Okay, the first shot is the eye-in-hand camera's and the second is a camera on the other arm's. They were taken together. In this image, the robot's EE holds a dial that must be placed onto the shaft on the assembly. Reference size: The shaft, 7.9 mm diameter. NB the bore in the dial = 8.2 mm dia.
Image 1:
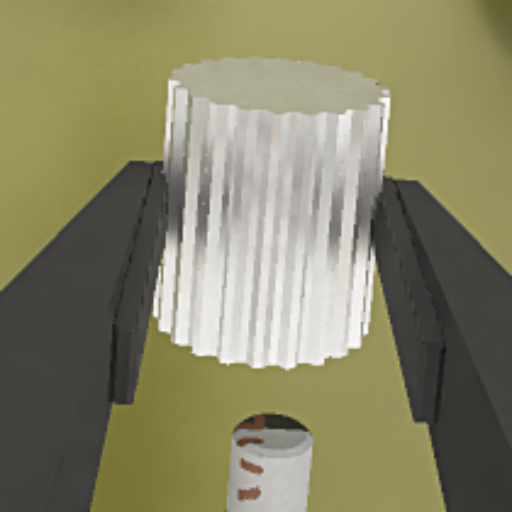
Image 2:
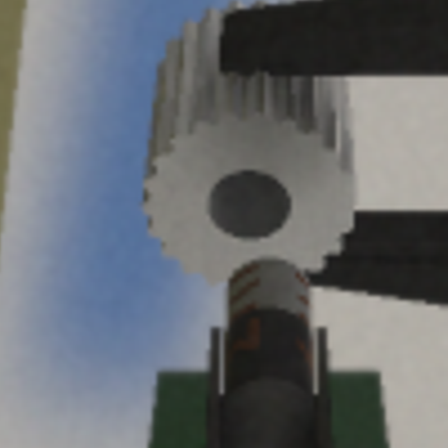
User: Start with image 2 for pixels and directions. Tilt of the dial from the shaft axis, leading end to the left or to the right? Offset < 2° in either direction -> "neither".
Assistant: neither
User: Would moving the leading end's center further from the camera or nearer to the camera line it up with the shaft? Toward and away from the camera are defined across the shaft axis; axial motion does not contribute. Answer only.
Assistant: Further
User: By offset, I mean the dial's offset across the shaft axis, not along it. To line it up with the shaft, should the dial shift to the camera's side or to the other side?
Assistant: the other side
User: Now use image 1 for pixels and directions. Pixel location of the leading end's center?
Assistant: [261, 316]
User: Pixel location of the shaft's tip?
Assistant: [273, 431]
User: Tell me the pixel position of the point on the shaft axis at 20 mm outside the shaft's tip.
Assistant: [291, 235]
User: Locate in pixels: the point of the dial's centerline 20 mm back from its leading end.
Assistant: [277, 119]
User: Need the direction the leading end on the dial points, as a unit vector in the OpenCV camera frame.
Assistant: [-0.08, 0.99, 0.15]
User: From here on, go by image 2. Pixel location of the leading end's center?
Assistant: [249, 205]
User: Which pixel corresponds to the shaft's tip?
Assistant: [268, 288]
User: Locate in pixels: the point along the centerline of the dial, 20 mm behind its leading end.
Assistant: [251, 101]
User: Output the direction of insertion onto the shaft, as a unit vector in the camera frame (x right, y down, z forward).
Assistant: [0.00, 0.58, -0.81]
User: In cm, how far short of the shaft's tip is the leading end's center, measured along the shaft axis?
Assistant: 1.08 cm
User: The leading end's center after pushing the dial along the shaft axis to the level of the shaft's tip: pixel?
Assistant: [248, 269]
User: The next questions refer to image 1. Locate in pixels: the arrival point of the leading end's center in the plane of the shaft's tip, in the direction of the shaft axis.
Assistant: [251, 419]
